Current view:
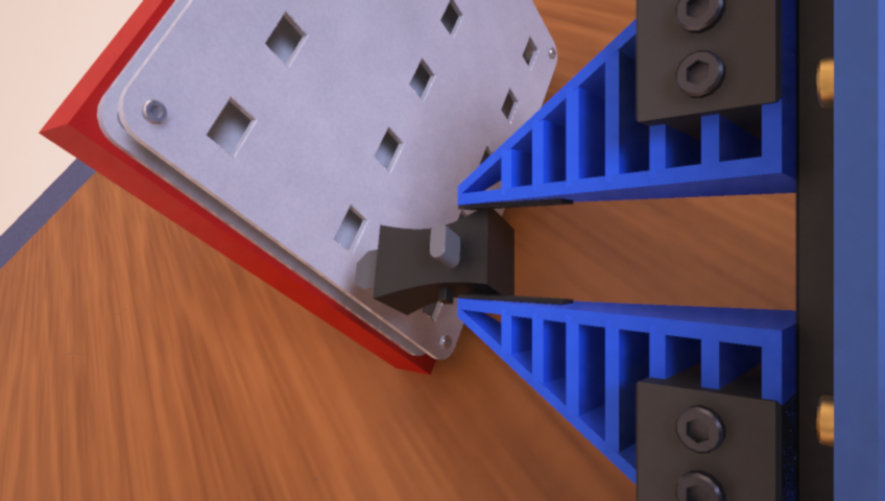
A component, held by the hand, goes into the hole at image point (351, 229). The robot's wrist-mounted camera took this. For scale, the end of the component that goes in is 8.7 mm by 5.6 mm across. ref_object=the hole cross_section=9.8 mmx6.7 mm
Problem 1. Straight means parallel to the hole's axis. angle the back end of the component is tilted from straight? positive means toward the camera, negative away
-10.8°
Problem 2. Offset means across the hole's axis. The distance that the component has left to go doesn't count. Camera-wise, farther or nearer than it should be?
Nearer
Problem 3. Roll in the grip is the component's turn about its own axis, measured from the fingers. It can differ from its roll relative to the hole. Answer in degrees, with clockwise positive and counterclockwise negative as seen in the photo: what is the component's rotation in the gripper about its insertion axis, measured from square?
+20.8°
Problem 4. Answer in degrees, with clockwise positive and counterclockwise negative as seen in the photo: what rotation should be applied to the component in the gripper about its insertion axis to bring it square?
-20.8°
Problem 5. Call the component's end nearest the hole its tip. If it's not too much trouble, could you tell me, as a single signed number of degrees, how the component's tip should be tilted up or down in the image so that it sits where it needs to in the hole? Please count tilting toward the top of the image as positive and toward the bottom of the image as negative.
+9.4°
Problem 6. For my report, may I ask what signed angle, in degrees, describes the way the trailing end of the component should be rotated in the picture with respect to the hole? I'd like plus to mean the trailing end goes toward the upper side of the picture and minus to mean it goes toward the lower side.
-9.4°
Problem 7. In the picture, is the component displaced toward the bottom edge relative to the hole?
Yes
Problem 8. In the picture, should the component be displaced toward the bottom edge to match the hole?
No
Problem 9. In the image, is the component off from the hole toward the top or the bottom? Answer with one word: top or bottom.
bottom
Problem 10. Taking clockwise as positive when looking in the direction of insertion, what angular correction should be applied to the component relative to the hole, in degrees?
11.1°
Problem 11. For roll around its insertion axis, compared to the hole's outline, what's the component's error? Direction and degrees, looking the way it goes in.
Counterclockwise 11.1°
